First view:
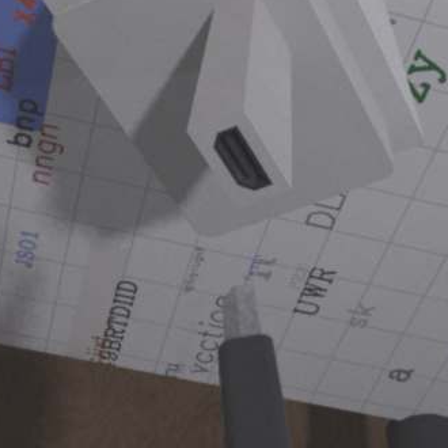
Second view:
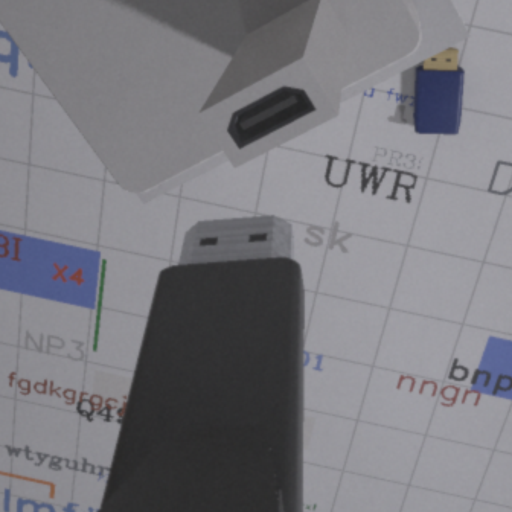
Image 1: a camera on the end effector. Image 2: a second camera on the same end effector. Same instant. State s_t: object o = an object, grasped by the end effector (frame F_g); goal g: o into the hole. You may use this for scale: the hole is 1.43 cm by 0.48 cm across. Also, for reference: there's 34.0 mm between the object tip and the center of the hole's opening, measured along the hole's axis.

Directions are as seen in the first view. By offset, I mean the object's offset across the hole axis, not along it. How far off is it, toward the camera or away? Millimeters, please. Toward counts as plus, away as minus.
+1.0 mm
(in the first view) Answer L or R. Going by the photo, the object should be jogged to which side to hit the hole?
L
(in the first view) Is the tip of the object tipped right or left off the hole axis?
left
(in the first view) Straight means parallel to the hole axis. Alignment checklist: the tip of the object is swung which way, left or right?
left
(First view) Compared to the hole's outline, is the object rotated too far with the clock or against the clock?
with
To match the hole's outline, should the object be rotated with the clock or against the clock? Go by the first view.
against
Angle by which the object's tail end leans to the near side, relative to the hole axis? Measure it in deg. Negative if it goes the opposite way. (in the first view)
+5
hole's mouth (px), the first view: (240,160)
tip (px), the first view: (238,320)
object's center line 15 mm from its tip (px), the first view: (252,426)
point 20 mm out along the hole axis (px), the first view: (231,245)
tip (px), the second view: (239,229)
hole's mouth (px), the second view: (267,114)
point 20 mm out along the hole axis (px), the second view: (248,166)
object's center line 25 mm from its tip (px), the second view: (217,400)
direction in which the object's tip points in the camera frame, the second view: [0.00, -0.50, 0.86]
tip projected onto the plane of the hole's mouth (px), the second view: (273,126)
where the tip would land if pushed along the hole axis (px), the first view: (251,157)
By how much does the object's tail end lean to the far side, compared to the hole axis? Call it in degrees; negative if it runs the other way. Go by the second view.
+8
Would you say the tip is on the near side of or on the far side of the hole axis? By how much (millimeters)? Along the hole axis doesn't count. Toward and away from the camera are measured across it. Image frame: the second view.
far side, 1.7 mm
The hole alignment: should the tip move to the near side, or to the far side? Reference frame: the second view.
near side
